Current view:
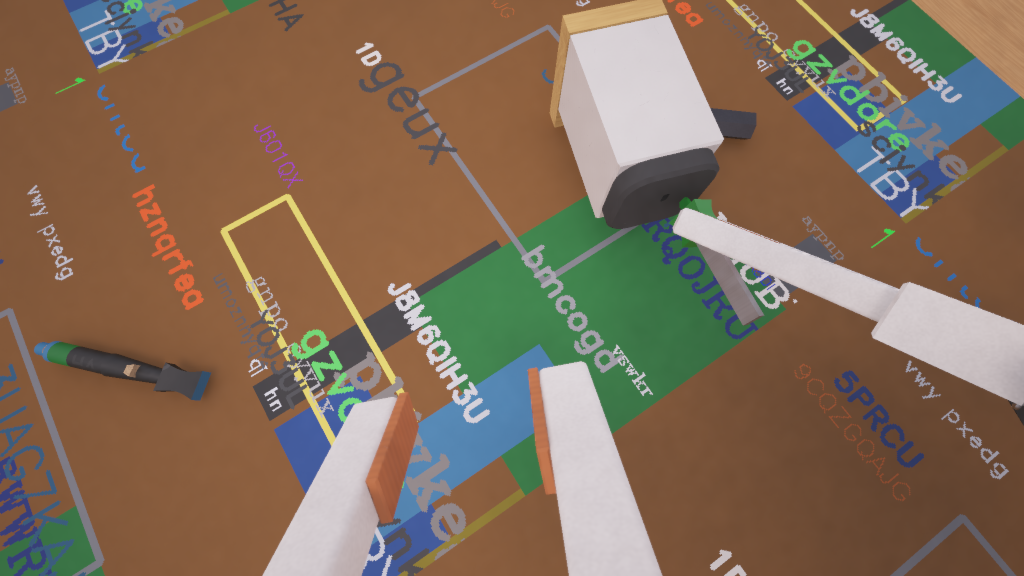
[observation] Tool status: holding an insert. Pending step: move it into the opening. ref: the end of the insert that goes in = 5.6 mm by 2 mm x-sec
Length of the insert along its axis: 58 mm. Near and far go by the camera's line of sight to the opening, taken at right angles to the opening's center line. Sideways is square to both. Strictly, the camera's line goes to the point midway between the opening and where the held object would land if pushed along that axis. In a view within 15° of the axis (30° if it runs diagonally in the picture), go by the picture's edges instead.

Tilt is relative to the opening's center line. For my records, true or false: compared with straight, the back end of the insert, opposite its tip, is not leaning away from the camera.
True

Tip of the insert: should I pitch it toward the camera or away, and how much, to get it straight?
Toward, 7°

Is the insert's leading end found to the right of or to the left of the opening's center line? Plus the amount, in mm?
Right, 6 mm

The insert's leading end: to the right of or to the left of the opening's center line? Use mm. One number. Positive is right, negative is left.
6

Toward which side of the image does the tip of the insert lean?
Left

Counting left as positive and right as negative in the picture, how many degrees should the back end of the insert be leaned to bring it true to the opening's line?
7°

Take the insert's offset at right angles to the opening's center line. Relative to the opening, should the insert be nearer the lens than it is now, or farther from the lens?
Nearer

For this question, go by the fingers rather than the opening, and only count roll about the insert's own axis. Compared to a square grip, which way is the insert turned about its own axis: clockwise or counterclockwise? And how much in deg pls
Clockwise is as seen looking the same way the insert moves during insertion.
Unclear from this view: somewhere between 10° clockwise and 23° counterclockwise. I'd look again from closer, or from another side.

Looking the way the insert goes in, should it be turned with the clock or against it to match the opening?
Against it

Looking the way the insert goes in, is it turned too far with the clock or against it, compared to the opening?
With it

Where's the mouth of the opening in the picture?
(664, 197)

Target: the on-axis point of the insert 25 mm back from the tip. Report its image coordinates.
(710, 248)

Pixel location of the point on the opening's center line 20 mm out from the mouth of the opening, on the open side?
(681, 239)

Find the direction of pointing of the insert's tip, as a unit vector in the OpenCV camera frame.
[-0.30, -0.85, 0.42]

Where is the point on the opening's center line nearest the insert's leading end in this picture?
(666, 202)

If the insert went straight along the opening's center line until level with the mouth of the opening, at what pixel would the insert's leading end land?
(680, 195)

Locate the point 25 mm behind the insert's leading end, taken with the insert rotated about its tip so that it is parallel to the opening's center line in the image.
(704, 253)
